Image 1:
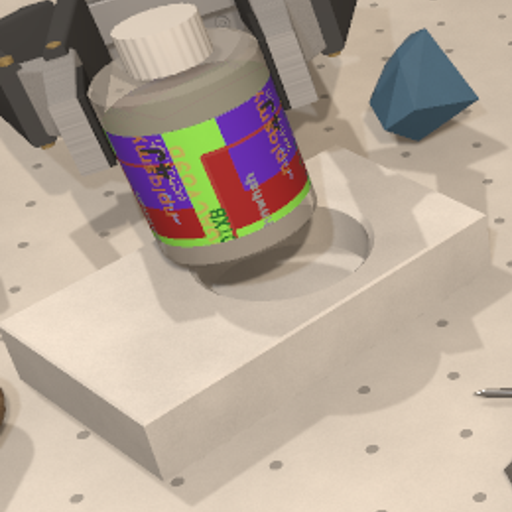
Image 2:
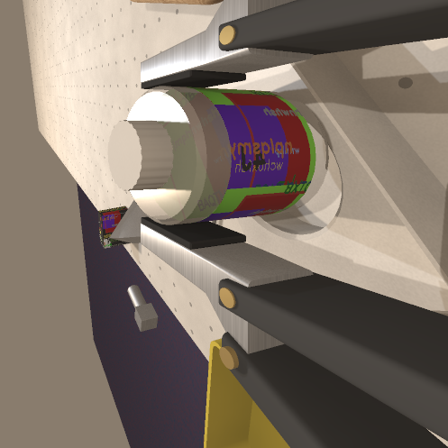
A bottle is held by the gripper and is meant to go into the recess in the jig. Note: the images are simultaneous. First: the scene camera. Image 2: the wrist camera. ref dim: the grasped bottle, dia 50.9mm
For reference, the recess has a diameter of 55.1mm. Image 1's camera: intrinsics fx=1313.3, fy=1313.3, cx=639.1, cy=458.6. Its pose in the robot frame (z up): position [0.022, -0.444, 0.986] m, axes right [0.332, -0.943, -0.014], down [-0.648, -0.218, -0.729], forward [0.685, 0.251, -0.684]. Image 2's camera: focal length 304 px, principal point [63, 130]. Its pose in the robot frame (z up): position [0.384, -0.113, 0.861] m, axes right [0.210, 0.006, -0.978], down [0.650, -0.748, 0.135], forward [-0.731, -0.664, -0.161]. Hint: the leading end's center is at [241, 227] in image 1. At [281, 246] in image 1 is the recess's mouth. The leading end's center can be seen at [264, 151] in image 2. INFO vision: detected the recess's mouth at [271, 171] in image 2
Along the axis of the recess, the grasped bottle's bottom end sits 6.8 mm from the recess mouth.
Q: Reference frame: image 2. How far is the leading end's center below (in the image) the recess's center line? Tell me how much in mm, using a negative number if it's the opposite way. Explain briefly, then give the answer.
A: Leading end at [264, 151], recess at [271, 171]
Gap along the axis ≈ 6.8 mm
Pushed straight in, it lands at [278, 149]
Its miss has a component of 21.1 px toward the top of the picture
Scale that way ≈ 2.36 px/mm
Offset = 21.1 / 2.36 = 8.9 mm
So: -8.9
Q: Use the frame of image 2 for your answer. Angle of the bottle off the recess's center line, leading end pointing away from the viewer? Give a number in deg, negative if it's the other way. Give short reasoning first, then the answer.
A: Leading end at [264, 151]
50 mm back along its center line: [164, 154]
If it were straight, that would be at [156, 169]
The difference has a component of 9.4 px toward the viewer
At about 1.17 px/mm, that's 9.4 / 1.17 = 8.0 mm
Its back end leans asin(8.0 / 50) = 9° that way, so its leading end points away from the viewer
So: 9
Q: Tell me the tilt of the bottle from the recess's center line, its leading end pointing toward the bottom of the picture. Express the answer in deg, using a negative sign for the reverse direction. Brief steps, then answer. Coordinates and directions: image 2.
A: Leading end at [264, 151]
50 mm back along its center line: [164, 154]
If it were straight, that would be at [156, 169]
The difference has a component of 12.8 px toward the top of the picture
At about 2.6 px/mm, that's 12.8 / 2.6 = 4.9 mm
Its back end leans asin(4.9 / 50) = 6° that way, so its leading end points toward the bottom of the picture
So: 6
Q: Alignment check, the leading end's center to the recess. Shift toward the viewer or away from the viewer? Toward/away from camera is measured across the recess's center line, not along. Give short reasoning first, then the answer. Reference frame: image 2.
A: Image 2: leading end at [264, 151], recess at [271, 171]
Image 1: leading end at [241, 227], recess at [281, 246]
Let g be the gap along the axis, d the offset away from image 2's camera, and s the offset downward in image 2
s ≈ -8.9 mm
In image 2 it looks 0.0 mm out along the axis: 0.74 g + 0.67 d + 0.02 s = 0.0
In image 1 it looks 8.1 mm out along the axis: 0.84 g - 0.51 d + 0.16 s = 8.1
Solving: g = 6.9 mm, d = -7.3 mm
So: Away
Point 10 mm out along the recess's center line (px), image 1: [275, 219]
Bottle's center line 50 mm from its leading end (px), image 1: [178, 78]
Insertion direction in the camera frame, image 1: [0.01, 0.73, 0.68]
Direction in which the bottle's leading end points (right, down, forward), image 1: [0.19, 0.77, 0.62]
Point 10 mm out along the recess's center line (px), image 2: [252, 175]
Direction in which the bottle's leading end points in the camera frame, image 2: [0.96, 0.00, 0.29]
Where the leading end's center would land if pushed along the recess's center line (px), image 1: [246, 245]
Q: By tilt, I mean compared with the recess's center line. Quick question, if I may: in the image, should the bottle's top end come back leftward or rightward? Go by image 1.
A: It should come back 8° rightward.
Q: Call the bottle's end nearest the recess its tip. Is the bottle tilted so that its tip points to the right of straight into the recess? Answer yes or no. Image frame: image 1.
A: yes
